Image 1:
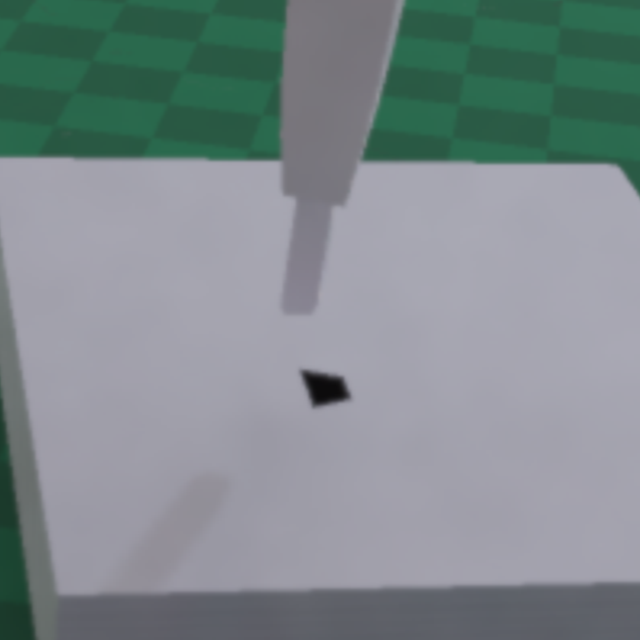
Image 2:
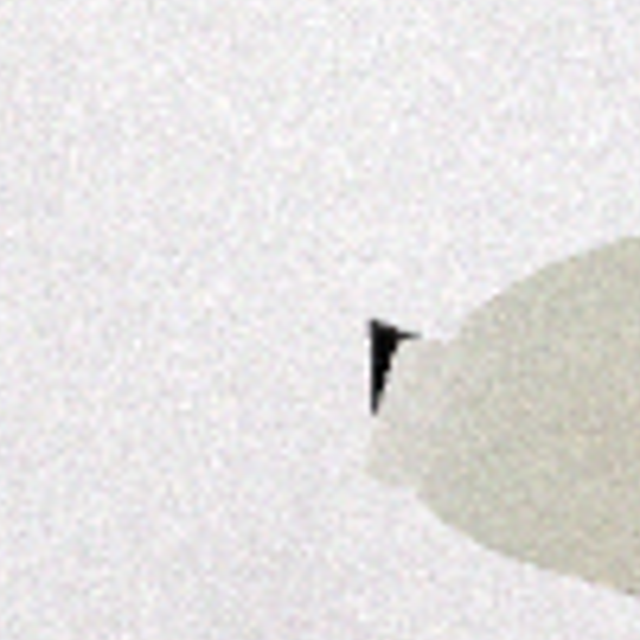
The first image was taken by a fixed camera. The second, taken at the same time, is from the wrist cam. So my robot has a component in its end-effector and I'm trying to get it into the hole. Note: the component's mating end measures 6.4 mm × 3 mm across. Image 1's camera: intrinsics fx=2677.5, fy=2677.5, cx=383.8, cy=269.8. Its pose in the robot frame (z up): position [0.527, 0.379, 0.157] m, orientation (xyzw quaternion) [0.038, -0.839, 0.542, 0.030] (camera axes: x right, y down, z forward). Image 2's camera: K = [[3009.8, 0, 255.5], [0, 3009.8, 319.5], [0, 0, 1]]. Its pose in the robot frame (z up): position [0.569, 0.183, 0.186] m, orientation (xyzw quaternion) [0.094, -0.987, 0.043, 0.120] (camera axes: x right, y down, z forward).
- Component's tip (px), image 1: [301, 304]
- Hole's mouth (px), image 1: [326, 388]
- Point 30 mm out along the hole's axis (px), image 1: [357, 66]
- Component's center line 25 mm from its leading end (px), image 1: [343, 34]
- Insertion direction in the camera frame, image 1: [-0.09, 0.91, 0.41]
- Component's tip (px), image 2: [401, 420]
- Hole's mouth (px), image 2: [410, 395]
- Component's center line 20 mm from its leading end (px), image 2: [581, 430]
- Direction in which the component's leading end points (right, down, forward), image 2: [-0.29, 0.01, 0.96]
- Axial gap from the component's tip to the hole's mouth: 8.8 mm
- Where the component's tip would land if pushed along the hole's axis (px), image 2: [346, 425]
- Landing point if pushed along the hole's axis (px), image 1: [293, 395]

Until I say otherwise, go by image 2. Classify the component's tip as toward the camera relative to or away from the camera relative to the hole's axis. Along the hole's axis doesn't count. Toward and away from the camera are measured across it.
Toward

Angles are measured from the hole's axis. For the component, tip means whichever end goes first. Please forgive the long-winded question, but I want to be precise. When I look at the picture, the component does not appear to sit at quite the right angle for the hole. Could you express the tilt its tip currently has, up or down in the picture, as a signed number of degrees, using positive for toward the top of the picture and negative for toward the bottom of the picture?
+3.1°

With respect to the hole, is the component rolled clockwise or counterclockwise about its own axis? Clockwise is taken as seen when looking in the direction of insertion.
Clockwise

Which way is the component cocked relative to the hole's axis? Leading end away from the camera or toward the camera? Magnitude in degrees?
Toward, 2.5°

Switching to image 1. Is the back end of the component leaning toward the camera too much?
Yes
